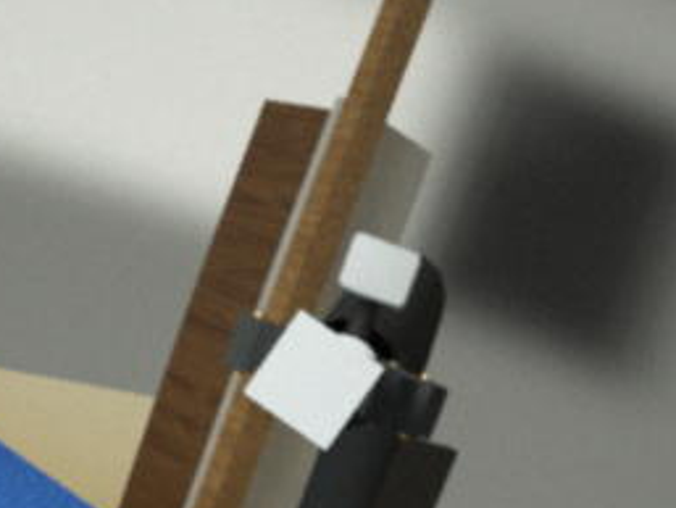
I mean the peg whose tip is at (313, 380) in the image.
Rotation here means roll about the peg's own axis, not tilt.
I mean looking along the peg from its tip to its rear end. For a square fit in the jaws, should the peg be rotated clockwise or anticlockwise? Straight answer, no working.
Anticlockwise
